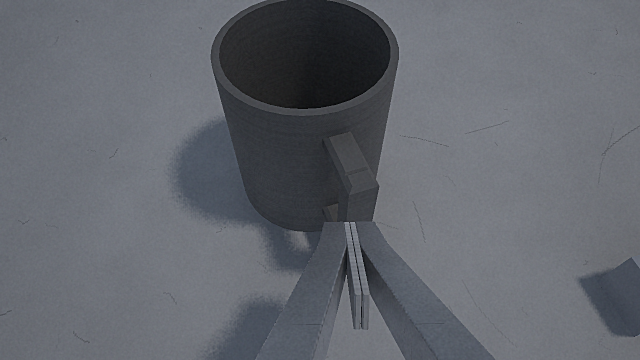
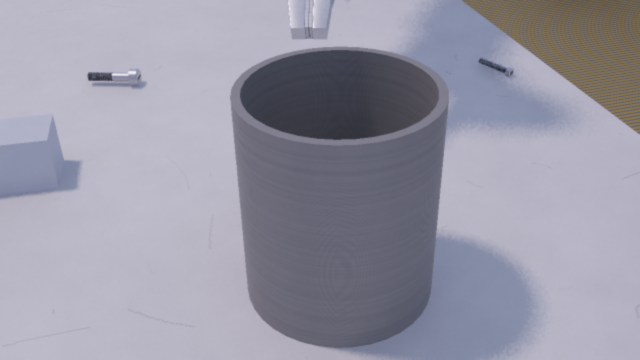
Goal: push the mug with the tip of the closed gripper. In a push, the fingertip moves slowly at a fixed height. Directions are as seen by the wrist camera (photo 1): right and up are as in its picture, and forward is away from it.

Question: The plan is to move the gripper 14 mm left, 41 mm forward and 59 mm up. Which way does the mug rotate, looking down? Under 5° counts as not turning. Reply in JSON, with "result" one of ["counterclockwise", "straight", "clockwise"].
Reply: {"result": "straight"}

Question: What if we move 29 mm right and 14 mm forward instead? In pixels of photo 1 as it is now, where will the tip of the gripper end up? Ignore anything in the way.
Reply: [426, 230]

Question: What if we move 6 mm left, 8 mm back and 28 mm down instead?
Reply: [333, 330]
